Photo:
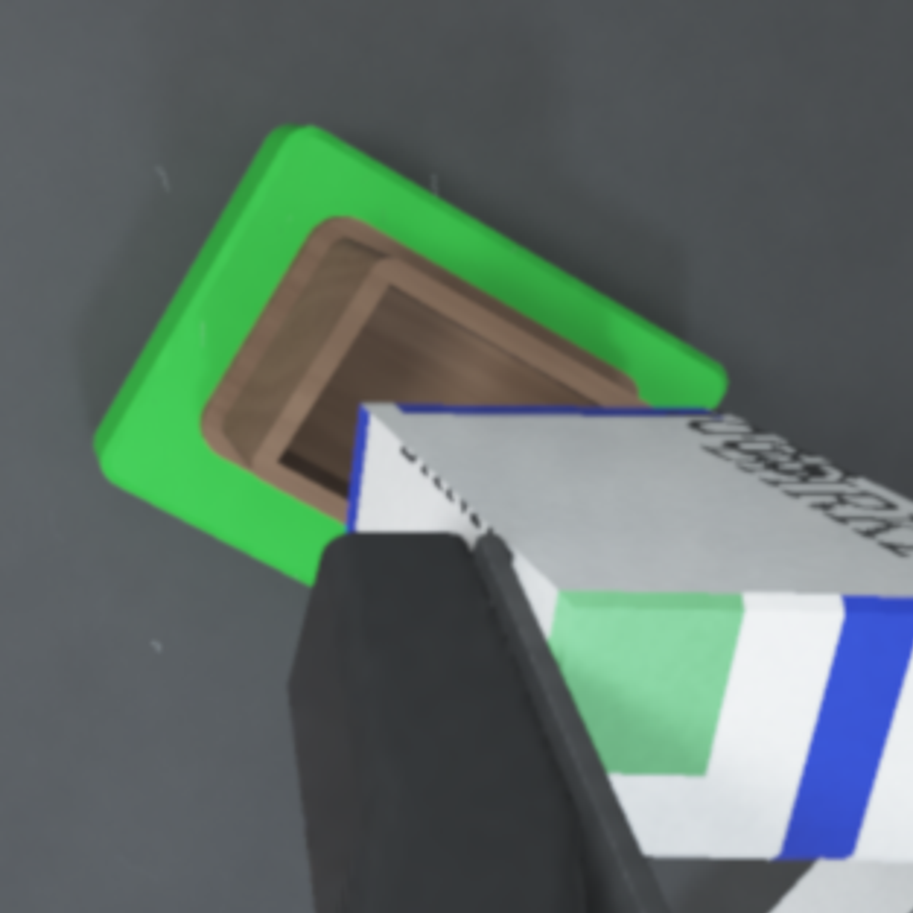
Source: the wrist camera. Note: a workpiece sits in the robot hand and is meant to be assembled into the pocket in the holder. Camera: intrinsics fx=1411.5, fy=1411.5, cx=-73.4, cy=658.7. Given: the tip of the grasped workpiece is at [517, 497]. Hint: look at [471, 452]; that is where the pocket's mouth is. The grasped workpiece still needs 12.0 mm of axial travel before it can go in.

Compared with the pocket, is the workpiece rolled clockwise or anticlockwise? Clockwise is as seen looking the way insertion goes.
anticlockwise
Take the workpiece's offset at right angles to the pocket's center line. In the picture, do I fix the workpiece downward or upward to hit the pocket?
Fix it upward in the picture.
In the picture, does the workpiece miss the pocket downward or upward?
It misses downward in the picture.
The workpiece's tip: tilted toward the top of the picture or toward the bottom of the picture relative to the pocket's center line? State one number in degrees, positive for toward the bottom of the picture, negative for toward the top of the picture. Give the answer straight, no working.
0
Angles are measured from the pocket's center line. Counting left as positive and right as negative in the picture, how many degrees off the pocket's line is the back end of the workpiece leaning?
2°
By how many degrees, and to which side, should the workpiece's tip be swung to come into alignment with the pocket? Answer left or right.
2 degrees, left
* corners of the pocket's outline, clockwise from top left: [389, 283], [668, 443], [545, 607], [275, 462]
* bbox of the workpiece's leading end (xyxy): [346, 410, 699, 580]
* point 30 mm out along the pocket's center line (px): [609, 554]
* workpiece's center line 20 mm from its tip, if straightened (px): [619, 573]
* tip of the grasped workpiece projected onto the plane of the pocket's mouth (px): [470, 461]
